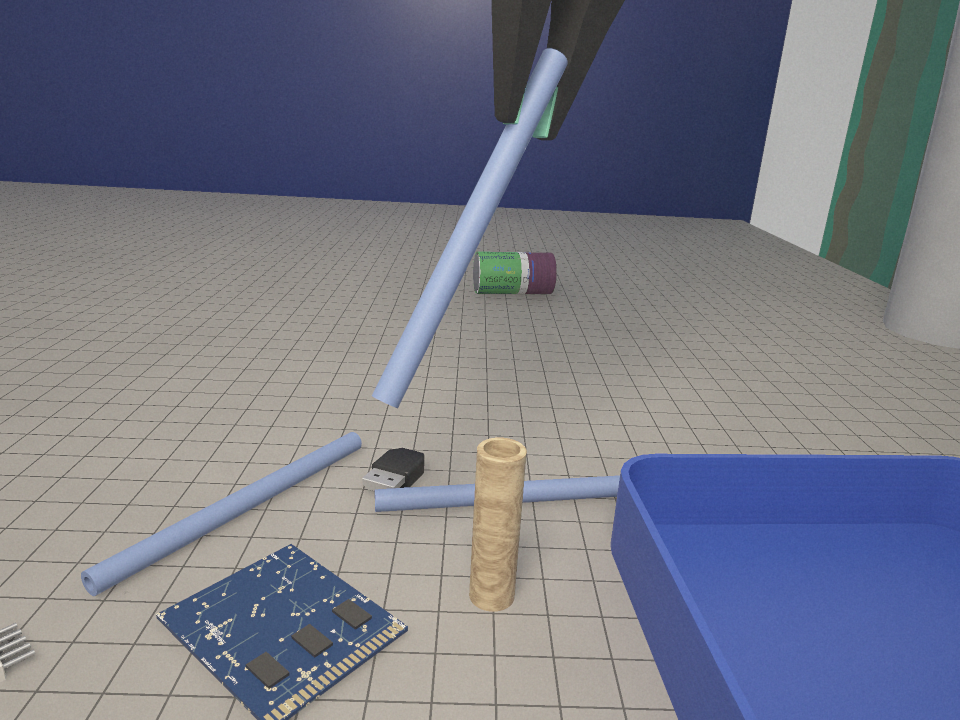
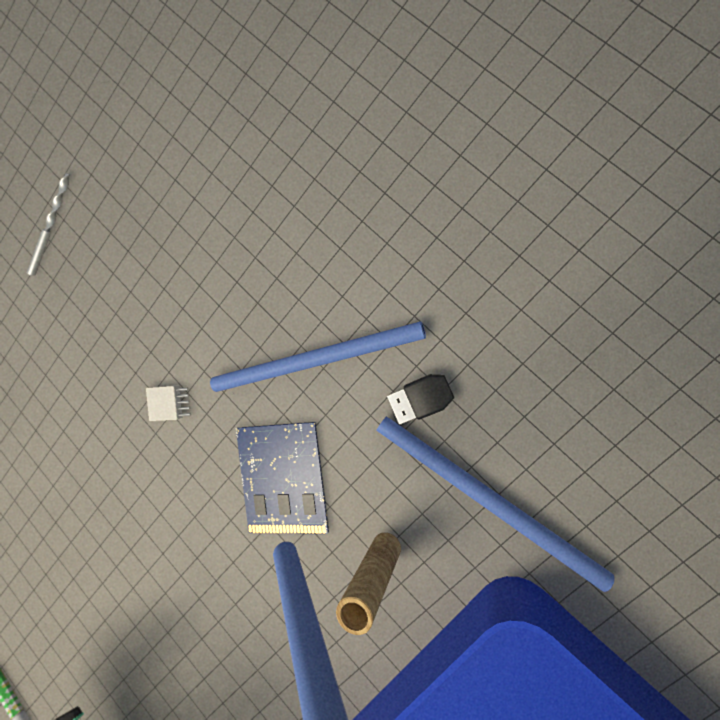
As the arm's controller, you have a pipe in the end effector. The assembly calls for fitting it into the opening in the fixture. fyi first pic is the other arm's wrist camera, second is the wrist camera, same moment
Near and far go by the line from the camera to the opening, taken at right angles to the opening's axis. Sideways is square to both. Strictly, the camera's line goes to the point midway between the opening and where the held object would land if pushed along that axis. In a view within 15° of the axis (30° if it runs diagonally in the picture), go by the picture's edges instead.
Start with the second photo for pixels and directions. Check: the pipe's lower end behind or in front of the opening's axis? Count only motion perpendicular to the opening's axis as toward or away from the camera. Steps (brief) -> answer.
The second photo: leading end at (285, 553), opening at (353, 616)
The first photo: leading end at (384, 402), opening at (501, 448)
Let g be the gap along the axis, d the offset away from the second photo's camera, and s the offset to the right in the second photo
s ≈ -32.5 mm
In the second photo it looks -5.0 mm out along the axis: 0.63 g + 0.77 d + 0.11 s = -5.0
In the first photo it looks 10.7 mm out along the axis: 0.88 g - 0.46 d + 0.12 s = 10.7
Solving: g = 10.9 mm, d = -10.8 mm
Answer: in front

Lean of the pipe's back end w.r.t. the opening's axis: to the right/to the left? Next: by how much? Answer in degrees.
right, 27 deg

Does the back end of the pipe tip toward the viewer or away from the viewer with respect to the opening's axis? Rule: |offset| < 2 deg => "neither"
toward
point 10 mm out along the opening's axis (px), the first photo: (504, 416)
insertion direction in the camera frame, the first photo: [-0.05, 0.93, 0.36]
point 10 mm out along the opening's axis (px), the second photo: (345, 635)
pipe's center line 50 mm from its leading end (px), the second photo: (309, 654)
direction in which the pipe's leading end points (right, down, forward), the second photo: [-0.30, -0.02, 0.95]
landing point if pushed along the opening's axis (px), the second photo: (298, 538)
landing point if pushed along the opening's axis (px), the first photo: (384, 436)
